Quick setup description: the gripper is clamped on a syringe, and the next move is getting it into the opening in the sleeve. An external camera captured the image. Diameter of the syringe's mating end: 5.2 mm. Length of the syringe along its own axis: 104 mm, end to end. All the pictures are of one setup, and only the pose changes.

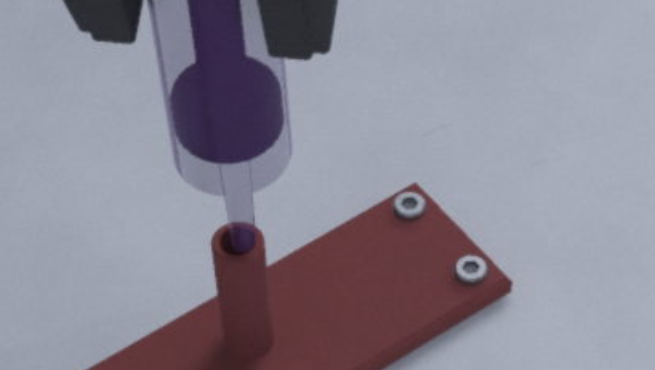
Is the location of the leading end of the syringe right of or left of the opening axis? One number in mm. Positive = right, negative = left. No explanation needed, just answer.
1.1
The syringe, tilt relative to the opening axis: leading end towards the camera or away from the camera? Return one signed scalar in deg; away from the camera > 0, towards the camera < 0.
2
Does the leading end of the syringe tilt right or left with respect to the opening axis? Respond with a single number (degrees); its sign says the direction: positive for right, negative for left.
1
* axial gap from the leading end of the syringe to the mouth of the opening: 0.2 mm

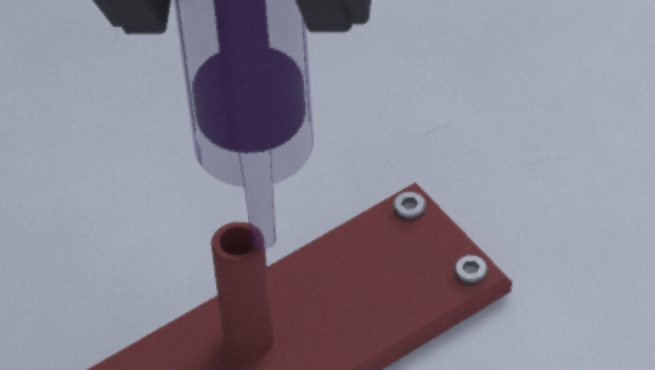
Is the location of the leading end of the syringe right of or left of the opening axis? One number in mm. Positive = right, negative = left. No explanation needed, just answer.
4.4
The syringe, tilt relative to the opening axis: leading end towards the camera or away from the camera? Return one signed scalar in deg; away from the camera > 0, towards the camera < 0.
0
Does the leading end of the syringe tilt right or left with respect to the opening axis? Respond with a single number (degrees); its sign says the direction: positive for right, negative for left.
0
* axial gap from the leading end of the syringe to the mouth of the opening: 1.6 mm

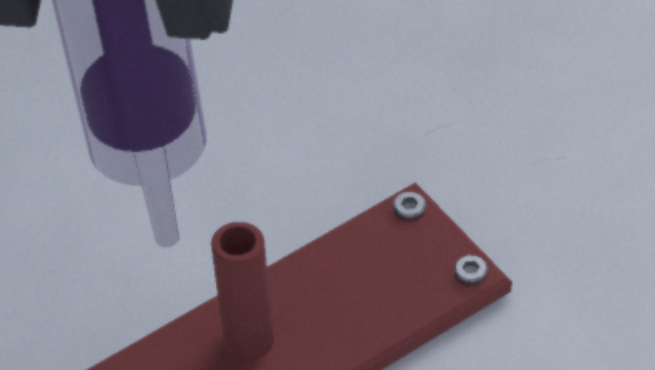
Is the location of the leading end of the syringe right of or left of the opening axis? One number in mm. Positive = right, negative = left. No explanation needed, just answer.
-11.7
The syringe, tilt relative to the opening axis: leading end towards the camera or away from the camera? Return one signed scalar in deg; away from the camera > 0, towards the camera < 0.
0
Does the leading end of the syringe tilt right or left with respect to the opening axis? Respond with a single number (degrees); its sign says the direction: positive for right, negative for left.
2
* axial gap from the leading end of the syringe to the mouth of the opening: 0.2 mm

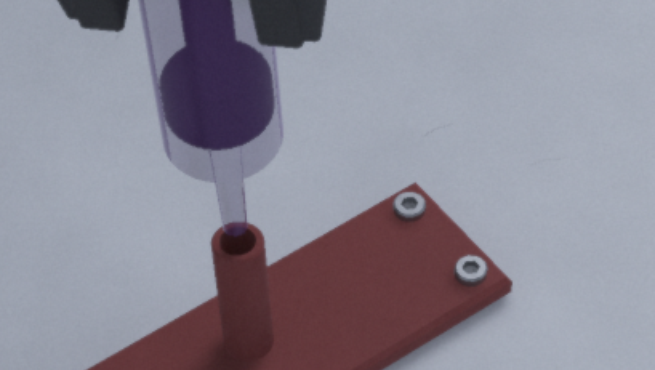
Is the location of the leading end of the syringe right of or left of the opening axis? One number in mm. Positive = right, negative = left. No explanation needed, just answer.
-0.1
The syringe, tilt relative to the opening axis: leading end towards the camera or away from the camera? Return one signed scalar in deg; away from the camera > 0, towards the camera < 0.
3
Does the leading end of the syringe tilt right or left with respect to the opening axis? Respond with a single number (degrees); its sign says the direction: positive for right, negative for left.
1
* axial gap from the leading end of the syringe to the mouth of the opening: 4.1 mm

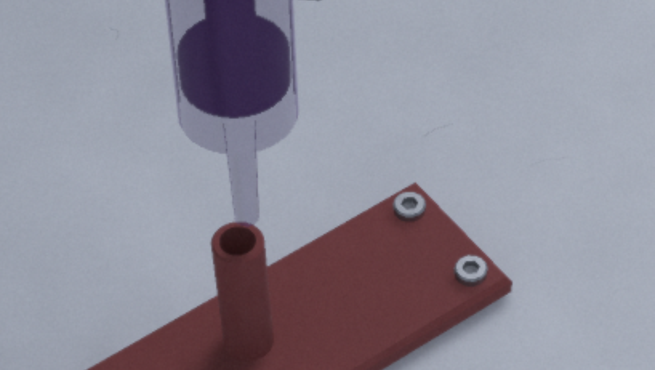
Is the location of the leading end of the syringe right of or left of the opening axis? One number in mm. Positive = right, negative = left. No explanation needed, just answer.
2.0
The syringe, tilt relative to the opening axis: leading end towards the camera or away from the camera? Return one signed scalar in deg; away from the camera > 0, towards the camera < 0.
-3
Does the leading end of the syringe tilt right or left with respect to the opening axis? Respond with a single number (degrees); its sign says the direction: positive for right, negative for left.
-1
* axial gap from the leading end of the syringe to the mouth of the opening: 5.5 mm

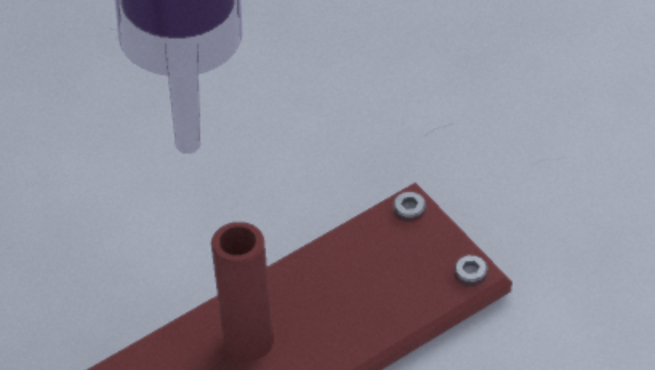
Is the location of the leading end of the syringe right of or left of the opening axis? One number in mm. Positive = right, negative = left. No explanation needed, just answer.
-6.2
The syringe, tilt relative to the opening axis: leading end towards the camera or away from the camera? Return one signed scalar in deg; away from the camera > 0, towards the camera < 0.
-2
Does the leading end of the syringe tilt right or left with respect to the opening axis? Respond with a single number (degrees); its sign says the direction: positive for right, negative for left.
-3
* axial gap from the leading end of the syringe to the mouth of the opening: 18.5 mm

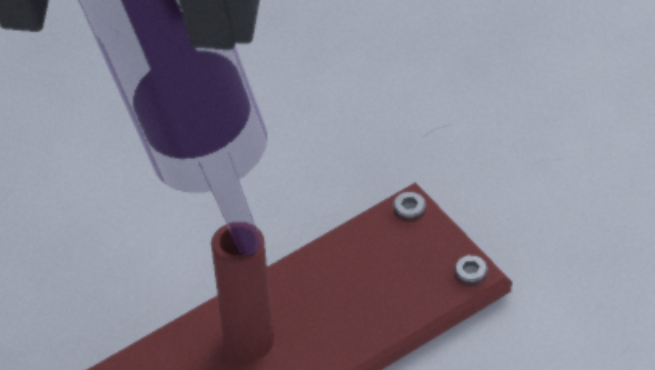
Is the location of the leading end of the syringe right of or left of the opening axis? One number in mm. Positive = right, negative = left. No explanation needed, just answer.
2.0
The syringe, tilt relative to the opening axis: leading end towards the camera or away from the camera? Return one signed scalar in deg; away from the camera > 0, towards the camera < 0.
-3
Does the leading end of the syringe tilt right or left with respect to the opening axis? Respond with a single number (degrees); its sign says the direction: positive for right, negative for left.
11
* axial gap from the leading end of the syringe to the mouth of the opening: 1.0 mm

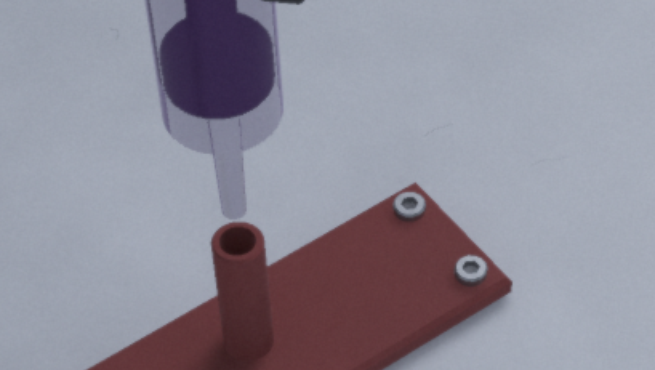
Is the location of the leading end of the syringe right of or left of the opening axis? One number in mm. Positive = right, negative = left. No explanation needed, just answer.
0.0
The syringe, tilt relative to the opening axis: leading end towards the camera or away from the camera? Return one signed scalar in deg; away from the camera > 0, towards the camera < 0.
0
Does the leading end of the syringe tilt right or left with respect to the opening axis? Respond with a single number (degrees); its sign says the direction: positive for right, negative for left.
0
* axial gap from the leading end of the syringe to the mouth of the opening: 8.3 mm
